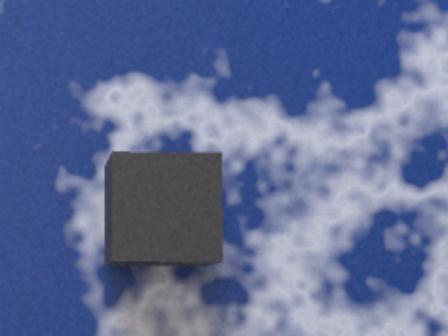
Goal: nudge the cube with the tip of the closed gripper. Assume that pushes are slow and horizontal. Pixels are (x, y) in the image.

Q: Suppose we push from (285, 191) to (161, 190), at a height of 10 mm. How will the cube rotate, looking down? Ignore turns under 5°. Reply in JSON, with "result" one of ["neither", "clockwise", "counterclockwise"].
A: {"result": "counterclockwise"}
